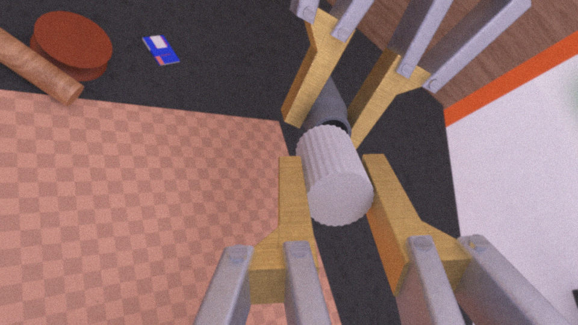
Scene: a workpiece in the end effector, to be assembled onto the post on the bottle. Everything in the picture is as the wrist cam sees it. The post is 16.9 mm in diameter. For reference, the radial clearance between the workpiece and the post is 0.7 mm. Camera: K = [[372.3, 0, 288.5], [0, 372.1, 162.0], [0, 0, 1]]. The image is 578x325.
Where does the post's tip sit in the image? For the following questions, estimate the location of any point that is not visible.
[331, 134]
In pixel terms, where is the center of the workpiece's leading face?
[324, 150]
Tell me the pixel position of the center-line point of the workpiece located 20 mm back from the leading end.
[333, 179]
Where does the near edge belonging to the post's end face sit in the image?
[325, 117]
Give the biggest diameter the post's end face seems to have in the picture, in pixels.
41
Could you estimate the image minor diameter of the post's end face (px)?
35
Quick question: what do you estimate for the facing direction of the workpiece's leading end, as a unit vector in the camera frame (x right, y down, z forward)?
[-0.08, -0.54, 0.84]
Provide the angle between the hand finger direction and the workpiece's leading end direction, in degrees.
6
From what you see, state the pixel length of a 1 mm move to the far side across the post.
2.1
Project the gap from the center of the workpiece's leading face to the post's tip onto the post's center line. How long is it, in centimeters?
1.11 cm
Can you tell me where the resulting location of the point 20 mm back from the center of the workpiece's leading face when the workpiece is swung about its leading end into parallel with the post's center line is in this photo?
[333, 179]
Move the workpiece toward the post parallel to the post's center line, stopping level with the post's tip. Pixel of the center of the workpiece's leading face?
[319, 136]
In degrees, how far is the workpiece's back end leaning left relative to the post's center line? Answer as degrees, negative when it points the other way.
0
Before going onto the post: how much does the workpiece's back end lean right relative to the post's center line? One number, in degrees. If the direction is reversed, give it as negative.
0
